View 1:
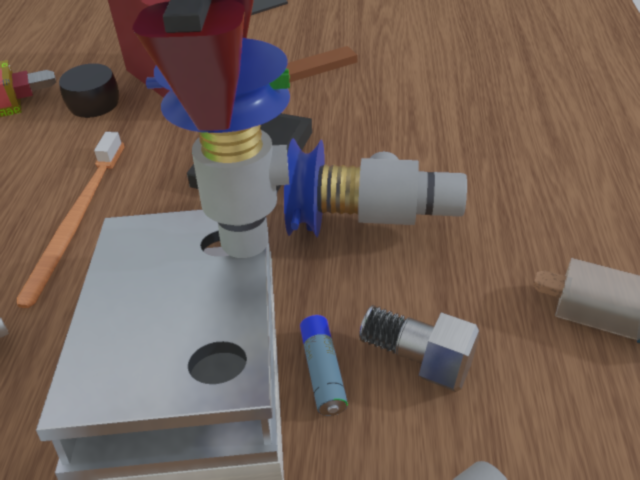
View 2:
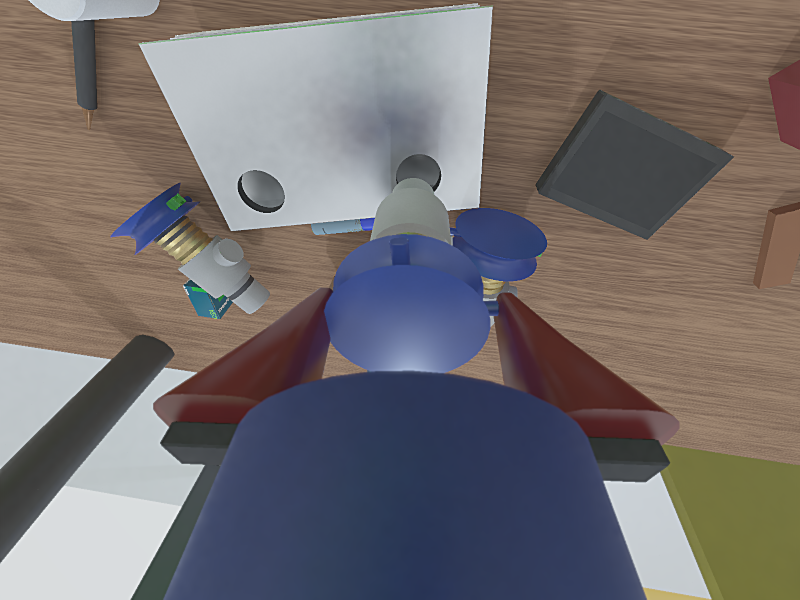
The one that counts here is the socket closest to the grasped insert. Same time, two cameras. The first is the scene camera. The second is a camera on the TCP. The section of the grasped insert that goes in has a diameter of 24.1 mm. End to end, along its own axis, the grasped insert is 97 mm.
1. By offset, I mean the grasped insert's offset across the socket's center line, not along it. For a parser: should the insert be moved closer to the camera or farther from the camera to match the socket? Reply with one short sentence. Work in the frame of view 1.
It should be moved farther from the camera.
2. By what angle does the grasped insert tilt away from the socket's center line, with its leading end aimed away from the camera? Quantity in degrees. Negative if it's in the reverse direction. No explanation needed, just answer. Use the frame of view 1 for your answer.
5
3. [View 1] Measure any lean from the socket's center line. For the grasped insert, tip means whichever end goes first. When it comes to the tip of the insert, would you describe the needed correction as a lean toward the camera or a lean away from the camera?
Toward
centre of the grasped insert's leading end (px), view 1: (245, 243)
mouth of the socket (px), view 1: (223, 242)
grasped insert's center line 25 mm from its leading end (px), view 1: (239, 203)
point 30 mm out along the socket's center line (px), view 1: (215, 192)
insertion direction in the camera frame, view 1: [0.05, 0.82, 0.57]
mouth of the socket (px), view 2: (418, 177)
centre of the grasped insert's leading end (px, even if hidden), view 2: (413, 198)
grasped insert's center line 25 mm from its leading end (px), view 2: (411, 221)
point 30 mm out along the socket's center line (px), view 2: (423, 202)
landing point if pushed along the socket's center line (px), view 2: (413, 197)
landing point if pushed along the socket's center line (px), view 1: (245, 244)
